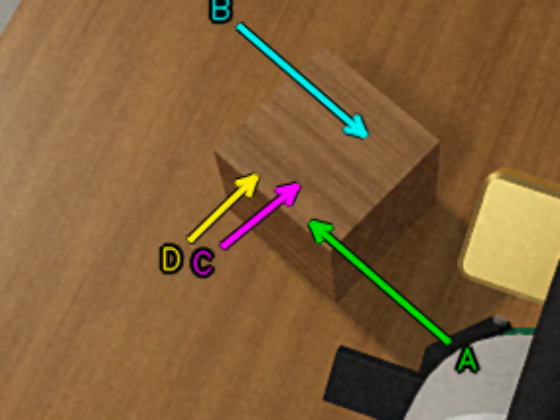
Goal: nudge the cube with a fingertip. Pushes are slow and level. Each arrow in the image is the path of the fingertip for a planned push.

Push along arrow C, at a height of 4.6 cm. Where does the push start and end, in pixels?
From (223, 245) to (295, 186)

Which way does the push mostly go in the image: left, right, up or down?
right

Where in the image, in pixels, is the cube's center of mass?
(330, 177)

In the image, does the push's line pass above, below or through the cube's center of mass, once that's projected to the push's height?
Through it

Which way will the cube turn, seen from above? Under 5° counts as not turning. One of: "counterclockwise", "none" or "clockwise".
none
